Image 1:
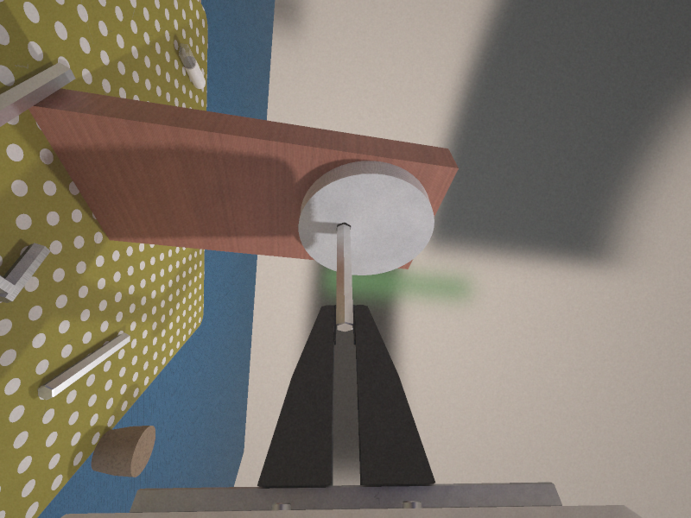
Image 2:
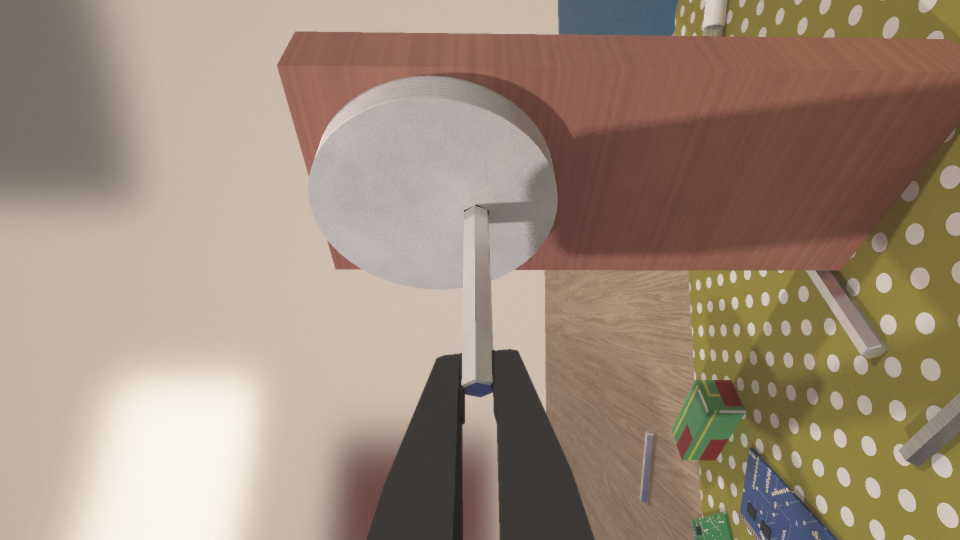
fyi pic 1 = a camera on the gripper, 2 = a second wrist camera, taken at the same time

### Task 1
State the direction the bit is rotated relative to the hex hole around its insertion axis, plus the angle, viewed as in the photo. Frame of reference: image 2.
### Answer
counterclockwise, 9°

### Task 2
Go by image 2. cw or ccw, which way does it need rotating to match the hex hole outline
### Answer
cw

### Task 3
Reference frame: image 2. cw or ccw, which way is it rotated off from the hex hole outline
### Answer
ccw
